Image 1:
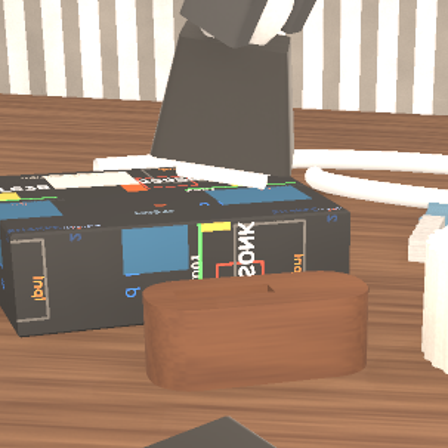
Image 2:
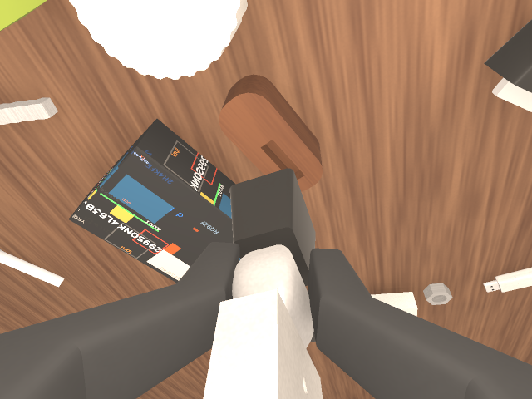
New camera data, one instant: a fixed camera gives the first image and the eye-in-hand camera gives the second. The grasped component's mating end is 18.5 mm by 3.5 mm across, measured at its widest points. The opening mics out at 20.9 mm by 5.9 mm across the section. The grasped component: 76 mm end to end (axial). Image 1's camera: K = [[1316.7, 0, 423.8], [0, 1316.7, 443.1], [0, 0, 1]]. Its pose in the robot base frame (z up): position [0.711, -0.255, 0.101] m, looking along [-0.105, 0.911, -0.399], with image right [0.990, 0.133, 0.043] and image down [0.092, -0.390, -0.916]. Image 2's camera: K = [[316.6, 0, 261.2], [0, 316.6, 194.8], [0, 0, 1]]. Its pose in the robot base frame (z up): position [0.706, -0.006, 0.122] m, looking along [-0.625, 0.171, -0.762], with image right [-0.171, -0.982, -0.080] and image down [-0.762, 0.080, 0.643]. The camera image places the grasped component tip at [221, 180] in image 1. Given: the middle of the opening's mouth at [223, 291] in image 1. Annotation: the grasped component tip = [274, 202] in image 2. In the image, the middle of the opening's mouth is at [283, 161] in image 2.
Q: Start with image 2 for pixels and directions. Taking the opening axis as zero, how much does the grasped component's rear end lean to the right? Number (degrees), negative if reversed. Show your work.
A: Leading end at [274, 202]
50 mm back along its center line: [274, 334]
If it were straight, that would be at [263, 352]
The difference has a component of 10.7 px to the right
At about 4.7 px/mm, that's 10.7 / 4.7 = 2.3 mm
Its rear end leans asin(2.3 / 50) = 3° that way, so its leading end points to the left
Answer: 3

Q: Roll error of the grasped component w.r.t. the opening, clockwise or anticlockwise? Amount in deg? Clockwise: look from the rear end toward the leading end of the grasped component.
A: 19 deg clockwise

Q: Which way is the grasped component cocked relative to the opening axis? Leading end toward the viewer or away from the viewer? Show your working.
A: If it were straight, the grasped component would be seen about 41° from end-on
It's seen about 33° from end-on
Its rear end leans 41 - 33 = 8° toward the viewer, so its leading end points away from the viewer
Answer: Away

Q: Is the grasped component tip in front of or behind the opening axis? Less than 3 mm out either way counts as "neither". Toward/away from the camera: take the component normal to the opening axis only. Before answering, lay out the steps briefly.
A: Image 2: leading end at [274, 202], opening at [283, 161]
Image 1: leading end at [221, 180], opening at [223, 291]
Let g be the gap along the axis, d the offset away from image 2's camera, and s the offset to the right in image 2
s ≈ -2.3 mm
In image 2 it looks 13.9 mm out along the axis: 0.56 g + 0.83 d + 0.01 s = 13.9
In image 1 it looks 22.9 mm out along the axis: 0.96 g + 0.13 d - 0.26 s = 22.9
Solving: g = 23.1 mm, d = 1.2 mm
Answer: neither

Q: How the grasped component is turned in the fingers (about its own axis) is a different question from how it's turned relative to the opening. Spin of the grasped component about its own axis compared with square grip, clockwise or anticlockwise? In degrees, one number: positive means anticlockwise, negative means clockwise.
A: 21
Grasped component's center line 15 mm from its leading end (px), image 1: [228, 108]
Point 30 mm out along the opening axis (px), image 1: [221, 149]
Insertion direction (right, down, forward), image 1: [-0.04, 0.92, 0.40]
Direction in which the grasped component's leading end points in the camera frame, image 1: [-0.17, 0.86, 0.47]
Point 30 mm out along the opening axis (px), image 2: [280, 214]
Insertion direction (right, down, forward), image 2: [0.08, -0.64, 0.76]
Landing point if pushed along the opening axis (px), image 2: [277, 164]
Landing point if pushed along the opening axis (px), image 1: [223, 287]
